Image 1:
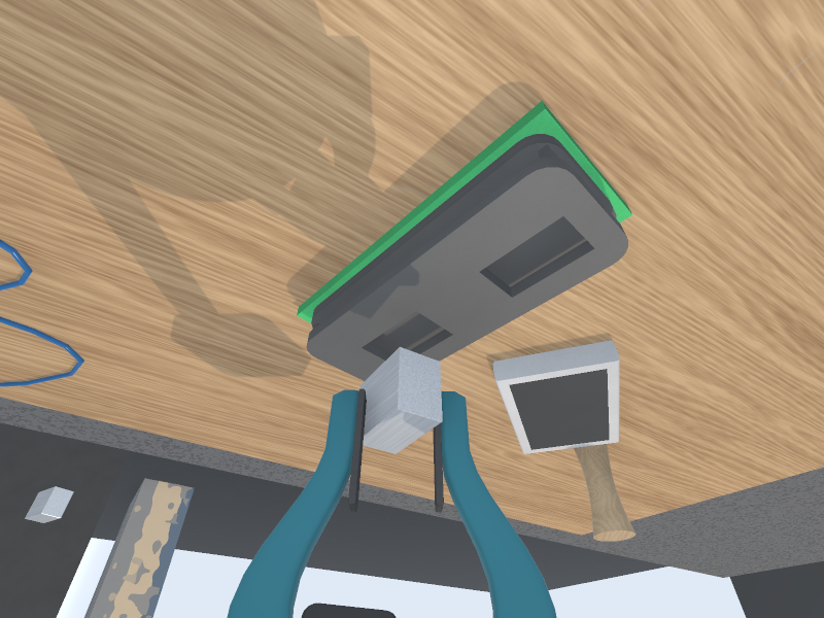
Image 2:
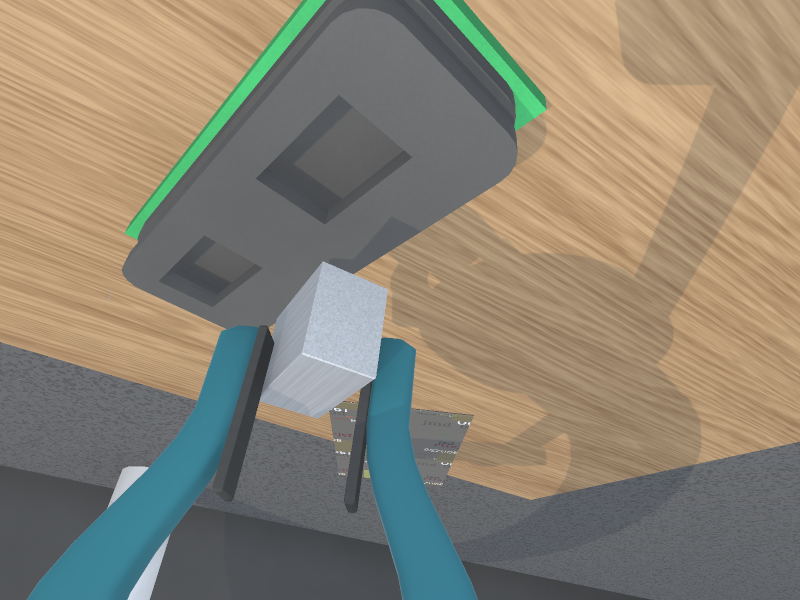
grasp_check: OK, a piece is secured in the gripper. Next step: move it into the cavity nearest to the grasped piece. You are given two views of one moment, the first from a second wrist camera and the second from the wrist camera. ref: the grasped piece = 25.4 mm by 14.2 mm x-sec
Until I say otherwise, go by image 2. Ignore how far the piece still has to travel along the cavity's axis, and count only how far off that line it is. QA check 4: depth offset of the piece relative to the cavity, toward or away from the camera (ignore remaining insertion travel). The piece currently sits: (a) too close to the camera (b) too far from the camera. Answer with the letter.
b
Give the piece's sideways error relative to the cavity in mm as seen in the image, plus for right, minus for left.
+6.0 mm
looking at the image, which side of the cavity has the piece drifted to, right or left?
right
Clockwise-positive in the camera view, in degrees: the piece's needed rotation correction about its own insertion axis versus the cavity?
12°
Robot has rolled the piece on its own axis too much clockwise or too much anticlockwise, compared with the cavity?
anticlockwise
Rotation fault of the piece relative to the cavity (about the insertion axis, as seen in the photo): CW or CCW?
CCW
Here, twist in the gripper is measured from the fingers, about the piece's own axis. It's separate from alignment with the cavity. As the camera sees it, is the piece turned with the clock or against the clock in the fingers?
with
